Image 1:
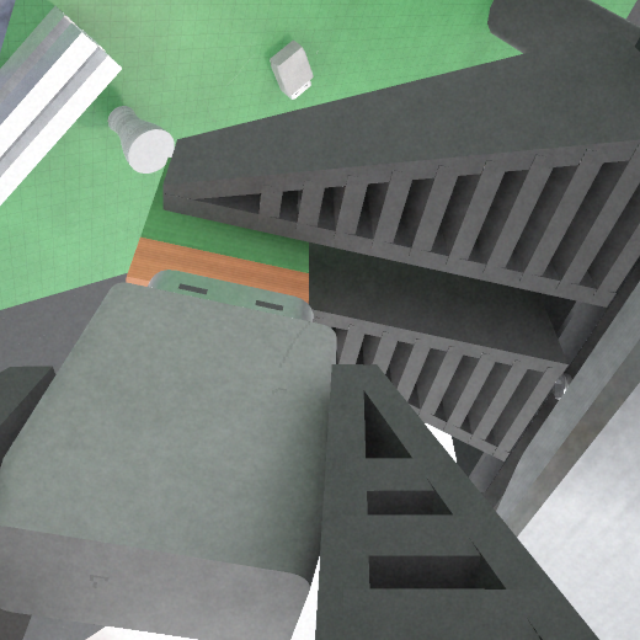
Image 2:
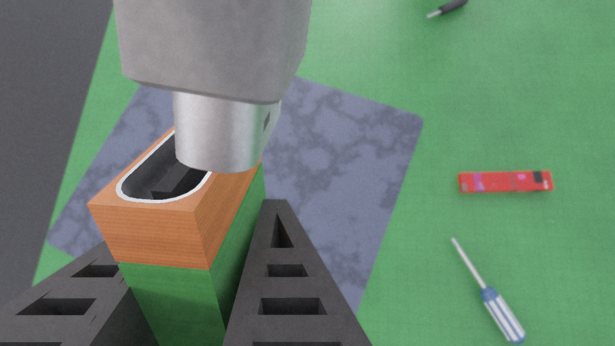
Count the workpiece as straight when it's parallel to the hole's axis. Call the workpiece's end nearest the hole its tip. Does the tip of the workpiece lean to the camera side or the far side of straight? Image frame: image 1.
It leans to the far side, by 9°.

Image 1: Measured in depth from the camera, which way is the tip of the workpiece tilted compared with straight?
Away from the camera

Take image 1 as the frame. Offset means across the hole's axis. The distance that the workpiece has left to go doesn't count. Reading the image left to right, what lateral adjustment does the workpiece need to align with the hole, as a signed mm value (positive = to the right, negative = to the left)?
-2 mm

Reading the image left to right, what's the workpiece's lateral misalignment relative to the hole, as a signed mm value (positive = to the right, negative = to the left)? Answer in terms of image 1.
+2 mm

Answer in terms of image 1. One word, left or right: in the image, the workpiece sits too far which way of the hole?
right

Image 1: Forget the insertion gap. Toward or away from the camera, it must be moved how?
Away from the camera

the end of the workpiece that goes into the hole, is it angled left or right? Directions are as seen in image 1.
right

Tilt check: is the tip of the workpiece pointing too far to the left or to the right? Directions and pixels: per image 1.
right

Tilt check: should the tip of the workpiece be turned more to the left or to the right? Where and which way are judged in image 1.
left

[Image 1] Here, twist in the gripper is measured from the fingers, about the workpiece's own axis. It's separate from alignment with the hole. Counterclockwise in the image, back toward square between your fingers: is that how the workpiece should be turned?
Yes

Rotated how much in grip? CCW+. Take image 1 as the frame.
-15°

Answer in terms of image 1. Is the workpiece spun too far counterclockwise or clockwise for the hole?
Counterclockwise

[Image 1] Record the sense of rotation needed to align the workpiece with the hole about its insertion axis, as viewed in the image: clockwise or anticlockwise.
clockwise

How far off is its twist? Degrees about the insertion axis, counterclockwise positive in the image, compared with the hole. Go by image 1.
+3
